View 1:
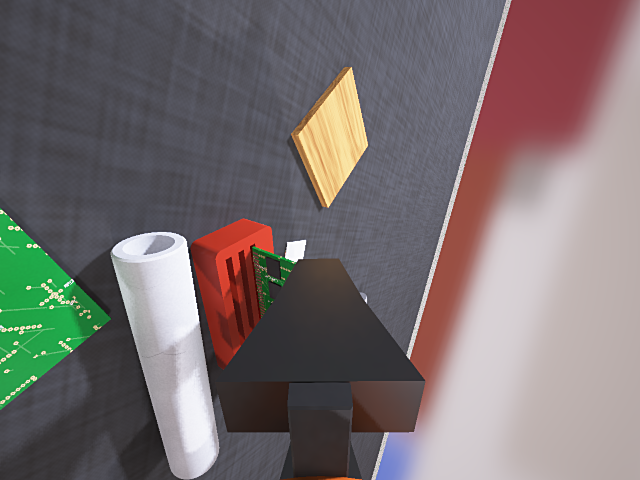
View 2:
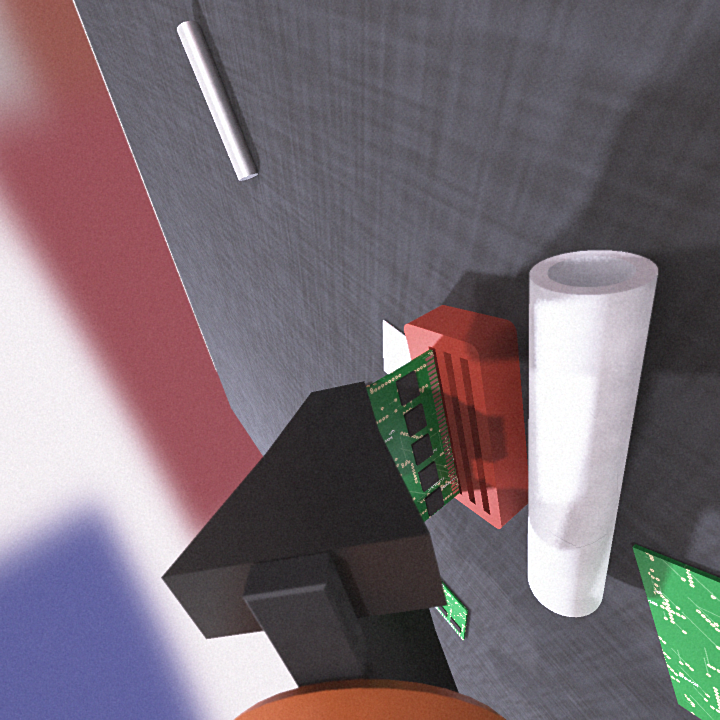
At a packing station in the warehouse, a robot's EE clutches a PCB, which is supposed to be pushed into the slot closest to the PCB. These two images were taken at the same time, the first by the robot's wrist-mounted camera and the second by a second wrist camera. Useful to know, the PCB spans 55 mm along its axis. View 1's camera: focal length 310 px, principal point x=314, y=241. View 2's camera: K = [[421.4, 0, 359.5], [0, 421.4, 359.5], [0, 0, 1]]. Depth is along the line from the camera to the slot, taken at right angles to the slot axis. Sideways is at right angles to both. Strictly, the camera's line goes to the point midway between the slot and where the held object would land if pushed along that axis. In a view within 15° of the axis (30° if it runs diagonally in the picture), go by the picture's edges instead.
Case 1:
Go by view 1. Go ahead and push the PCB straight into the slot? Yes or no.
Yes. It's lined up and straight, so slide it straight in.
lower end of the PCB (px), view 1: x=260, y=303
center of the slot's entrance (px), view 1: x=259, y=302
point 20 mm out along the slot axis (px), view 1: x=288, y=316
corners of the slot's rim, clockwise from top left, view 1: x=249, y=246, x=255, y=243, x=267, y=348, x=263, y=352
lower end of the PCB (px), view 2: x=446, y=427
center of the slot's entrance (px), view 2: x=446, y=427
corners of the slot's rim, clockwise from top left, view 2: x=428, y=345, x=435, y=348, x=462, y=495, x=456, y=491
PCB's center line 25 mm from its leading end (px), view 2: x=398, y=462
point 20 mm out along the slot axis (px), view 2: x=408, y=454
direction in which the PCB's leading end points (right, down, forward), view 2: [0.80, -0.45, 0.41]
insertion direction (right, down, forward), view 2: [0.80, -0.44, 0.40]
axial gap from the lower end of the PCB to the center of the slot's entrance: 0.3 mm
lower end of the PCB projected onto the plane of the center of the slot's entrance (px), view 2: x=446, y=427
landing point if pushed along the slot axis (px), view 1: x=259, y=303
